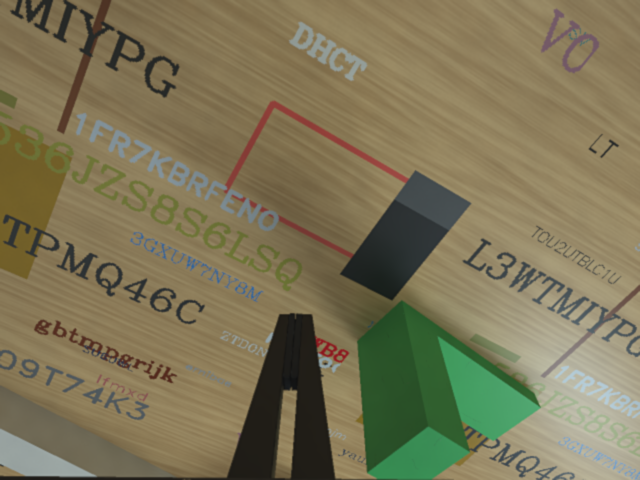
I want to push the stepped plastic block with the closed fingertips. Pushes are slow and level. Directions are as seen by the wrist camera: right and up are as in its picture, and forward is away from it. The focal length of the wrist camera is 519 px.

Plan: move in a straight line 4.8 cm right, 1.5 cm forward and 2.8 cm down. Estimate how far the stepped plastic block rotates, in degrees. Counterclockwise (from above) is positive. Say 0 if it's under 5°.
-18

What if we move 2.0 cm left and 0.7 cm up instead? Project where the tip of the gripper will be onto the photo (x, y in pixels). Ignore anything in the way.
(234, 298)
